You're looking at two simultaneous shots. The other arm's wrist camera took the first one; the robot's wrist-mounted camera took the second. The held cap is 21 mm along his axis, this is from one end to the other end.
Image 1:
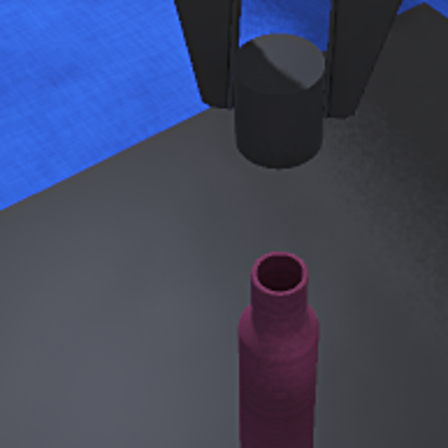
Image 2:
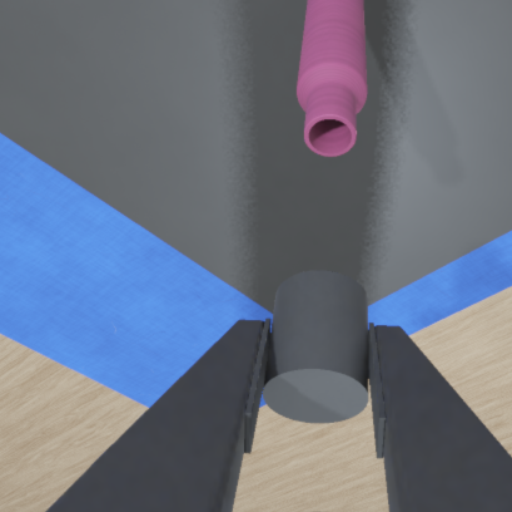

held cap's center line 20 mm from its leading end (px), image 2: [315, 395]
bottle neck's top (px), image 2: [330, 136]
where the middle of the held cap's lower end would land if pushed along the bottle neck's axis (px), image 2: [328, 149]
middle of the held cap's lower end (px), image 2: [321, 299]
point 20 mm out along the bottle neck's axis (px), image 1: [281, 214]
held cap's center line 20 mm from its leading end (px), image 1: [278, 65]
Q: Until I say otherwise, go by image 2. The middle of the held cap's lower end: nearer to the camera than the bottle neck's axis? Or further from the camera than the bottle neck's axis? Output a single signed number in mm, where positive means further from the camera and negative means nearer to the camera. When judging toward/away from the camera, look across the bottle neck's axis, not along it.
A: 4.0
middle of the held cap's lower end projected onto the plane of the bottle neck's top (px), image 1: [276, 286]
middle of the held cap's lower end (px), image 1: [279, 137]
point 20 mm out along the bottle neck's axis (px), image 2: [327, 189]
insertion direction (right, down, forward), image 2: [0.01, -0.63, 0.78]
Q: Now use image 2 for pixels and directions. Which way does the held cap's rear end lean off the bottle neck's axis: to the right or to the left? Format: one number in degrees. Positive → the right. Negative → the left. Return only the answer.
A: -1
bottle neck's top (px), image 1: [279, 272]
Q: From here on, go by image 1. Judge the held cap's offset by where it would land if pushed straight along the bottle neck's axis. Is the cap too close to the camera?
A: Yes.
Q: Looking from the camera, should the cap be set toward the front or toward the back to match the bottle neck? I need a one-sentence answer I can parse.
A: It should be set toward the back.
